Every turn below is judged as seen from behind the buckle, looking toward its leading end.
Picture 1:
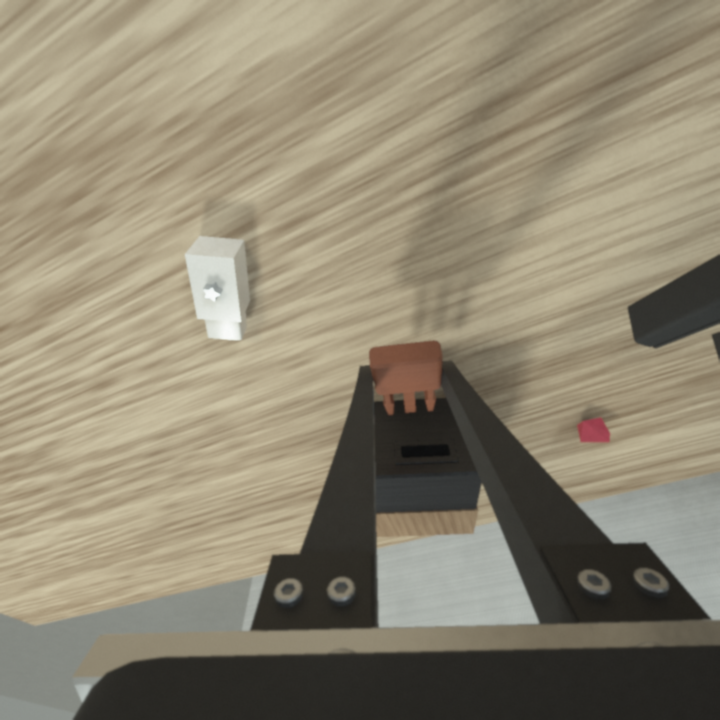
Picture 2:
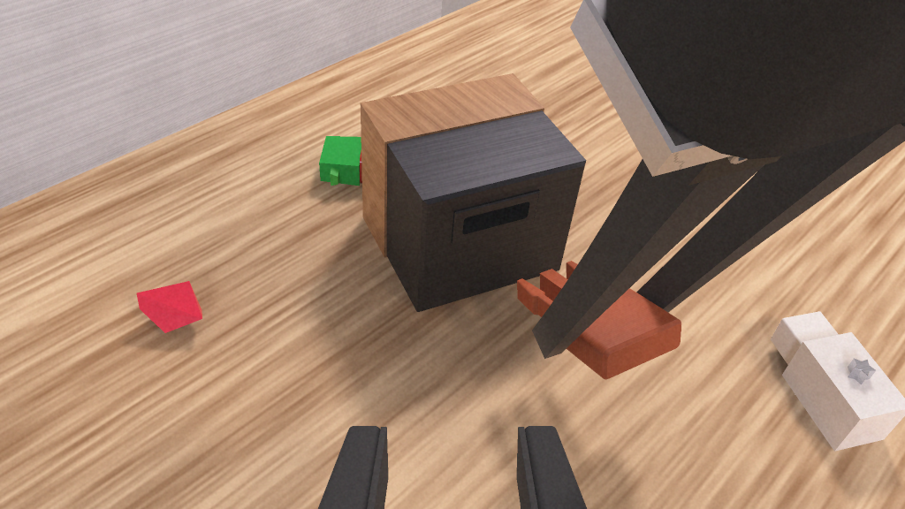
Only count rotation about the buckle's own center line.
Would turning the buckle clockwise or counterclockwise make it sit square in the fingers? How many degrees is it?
1° clockwise
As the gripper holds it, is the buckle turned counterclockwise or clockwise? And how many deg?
1° counterclockwise
